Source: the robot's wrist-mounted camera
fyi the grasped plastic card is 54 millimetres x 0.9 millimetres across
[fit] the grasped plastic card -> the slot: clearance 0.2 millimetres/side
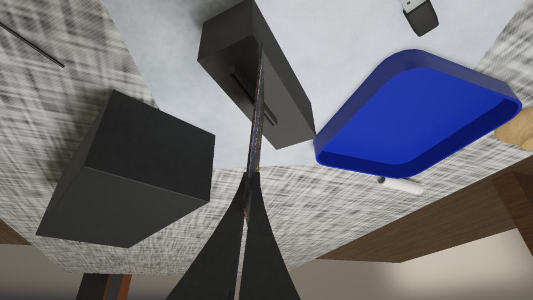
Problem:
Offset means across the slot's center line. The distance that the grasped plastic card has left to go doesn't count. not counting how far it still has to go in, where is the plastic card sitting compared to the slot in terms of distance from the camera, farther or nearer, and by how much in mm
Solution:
nearer, 20.7 mm
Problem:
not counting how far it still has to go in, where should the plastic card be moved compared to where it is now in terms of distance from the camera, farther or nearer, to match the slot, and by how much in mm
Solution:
farther, 20.7 mm
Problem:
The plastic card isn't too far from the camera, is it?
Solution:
No, it isn't.
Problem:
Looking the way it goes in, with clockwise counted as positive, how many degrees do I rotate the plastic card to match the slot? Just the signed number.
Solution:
-27
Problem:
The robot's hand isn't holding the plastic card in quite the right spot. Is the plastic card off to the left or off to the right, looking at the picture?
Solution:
It's off to the right.
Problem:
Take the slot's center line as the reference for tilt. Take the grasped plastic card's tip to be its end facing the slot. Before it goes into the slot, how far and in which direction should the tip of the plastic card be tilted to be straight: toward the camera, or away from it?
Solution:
3° away from the camera
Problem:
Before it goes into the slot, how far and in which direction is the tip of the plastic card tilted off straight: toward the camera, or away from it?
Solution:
3° toward the camera
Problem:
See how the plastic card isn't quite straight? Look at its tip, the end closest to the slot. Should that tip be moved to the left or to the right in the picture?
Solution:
Left
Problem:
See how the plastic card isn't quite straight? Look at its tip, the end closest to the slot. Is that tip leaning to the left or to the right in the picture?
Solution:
Right
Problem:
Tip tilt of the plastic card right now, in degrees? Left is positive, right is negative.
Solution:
-6°
